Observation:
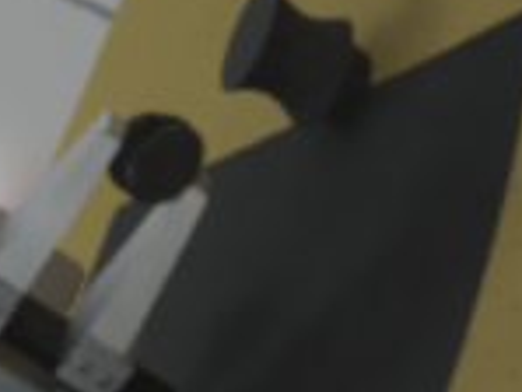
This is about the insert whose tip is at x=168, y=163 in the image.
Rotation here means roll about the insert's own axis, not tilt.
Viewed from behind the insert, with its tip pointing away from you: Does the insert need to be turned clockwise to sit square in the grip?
yes

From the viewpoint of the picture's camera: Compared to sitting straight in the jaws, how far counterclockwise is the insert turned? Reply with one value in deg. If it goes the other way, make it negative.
-20

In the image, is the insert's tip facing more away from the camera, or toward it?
toward

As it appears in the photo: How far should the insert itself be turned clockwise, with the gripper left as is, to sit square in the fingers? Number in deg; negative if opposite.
-20
